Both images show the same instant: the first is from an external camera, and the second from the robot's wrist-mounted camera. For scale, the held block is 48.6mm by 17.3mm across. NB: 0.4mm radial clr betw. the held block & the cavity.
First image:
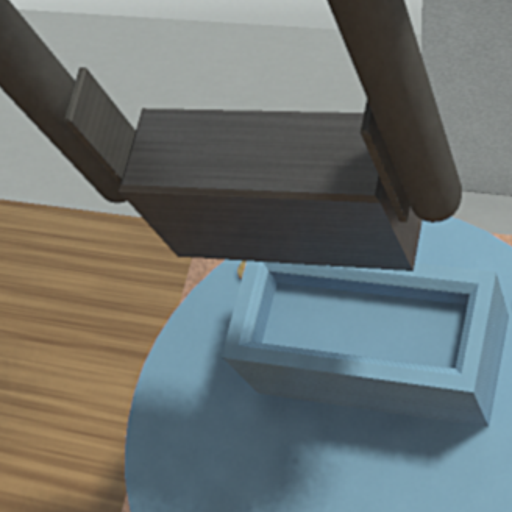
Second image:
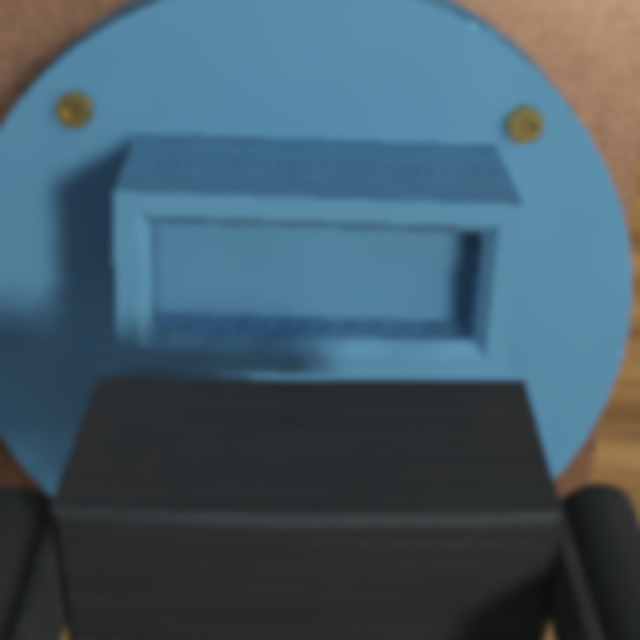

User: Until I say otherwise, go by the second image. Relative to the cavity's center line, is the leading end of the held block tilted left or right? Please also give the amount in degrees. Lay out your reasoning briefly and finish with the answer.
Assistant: Leading end at (311, 440)
20 mm back along its center line: (307, 539)
If it were straight, that would be at (312, 543)
The difference has a component of 5.2 px left
At about 9.75 px/mm, that's 5.2 / 9.75 = 0.5 mm
Its tail end leans asin(0.5 / 20) = 1° that way, so its leading end points right
So: Right, 1°
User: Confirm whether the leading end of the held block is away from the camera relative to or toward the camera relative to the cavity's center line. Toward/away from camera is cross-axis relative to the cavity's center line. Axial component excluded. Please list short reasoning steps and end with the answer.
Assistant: The second image: leading end at (311, 440), cavity at (315, 289)
The first image: leading end at (301, 226), cavity at (356, 314)
Let g be the gap along the axis, d the offset away from the second image's camera, and s the offset to the right in the second image
s ≈ -0.9 mm
In the second image it looks 17.8 mm out along the axis: 0.43 g + 0.91 d + 0.01 s = 17.8
In the first image it looks 20.4 mm out along the axis: 0.43 g - 0.7 d - 0.57 s = 20.4
Solving: g = 44.1 mm, d = -1.3 mm
So: Toward
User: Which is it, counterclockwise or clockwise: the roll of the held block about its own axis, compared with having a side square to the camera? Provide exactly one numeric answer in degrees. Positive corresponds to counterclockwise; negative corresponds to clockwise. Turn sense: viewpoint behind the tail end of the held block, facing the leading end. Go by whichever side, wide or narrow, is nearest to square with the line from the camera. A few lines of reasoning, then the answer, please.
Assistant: Across its leading end, its midline runs from (113, 436) to (510, 440)
Square to the camera, that would run from (112, 430) to (509, 446)
So it's rolled about 2° counterclockwise
So: 2
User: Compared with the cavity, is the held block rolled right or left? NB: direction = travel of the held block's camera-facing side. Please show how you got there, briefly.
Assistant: Across its leading end, its midline runs from (113, 436) to (510, 440)
Matched to the cavity, that would run from (112, 430) to (509, 446)
So it's rolled about 2° left
So: Left
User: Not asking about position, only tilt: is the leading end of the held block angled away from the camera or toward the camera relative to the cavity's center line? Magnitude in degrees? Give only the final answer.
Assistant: Away, 1°
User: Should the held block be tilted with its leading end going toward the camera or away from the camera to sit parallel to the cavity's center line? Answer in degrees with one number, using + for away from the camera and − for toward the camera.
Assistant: -1
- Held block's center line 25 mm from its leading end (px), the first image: (260, 161)
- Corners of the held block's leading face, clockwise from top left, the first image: (201, 187), (423, 196), (410, 268), (184, 255)
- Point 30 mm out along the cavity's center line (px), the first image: (323, 262)
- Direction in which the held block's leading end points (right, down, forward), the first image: [0.24, 0.38, 0.89]
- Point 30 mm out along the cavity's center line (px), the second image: (317, 389)
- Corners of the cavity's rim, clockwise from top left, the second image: (150, 227), (484, 238), (474, 347), (151, 337)
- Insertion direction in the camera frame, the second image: [-0.01, -0.33, 0.94]
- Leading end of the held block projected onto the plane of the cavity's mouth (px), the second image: (309, 282)
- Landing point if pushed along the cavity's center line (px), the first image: (353, 309)
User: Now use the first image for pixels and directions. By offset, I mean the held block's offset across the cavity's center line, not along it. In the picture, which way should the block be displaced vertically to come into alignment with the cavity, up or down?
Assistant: Down
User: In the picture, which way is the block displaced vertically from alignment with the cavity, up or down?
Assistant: Up
